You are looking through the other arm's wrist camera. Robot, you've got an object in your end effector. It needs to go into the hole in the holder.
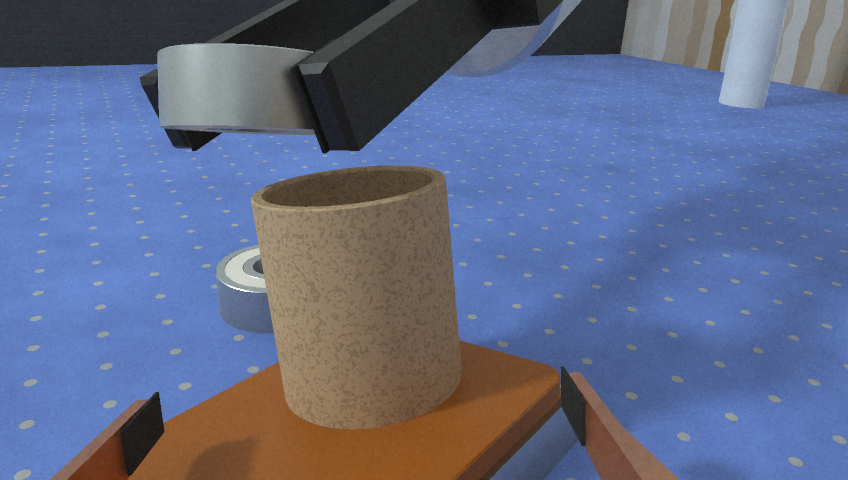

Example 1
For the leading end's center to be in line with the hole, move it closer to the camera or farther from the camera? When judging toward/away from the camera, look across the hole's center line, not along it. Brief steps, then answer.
Leading end at [256, 130], hole at [349, 184]
Gap along the axis ≈ 15.9 mm
Pushed straight in, it lands at [267, 199]
Its miss has a component of 4.5 px closer to the camera
Scale that way ≈ 0.84 px/mm
Offset = 4.5 / 0.84 = 5.4 mm
So: Farther

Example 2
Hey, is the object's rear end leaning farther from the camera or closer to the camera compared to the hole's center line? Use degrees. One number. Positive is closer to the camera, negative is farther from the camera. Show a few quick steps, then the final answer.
If it were straight, the object would be seen about 84° from end-on
It's seen about 92° from end-on
Its rear end leans 92 - 84 = 8° farther from the camera, so its leading end points closer to the camera
So: -8
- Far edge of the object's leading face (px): [260, 134]
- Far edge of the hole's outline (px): [342, 170]
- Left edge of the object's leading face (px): [161, 127]
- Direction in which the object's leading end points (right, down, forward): [-0.02, 0.99, 0.11]
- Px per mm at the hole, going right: 4.1
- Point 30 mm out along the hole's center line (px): [333, 57]
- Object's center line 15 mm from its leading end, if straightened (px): [244, 61]
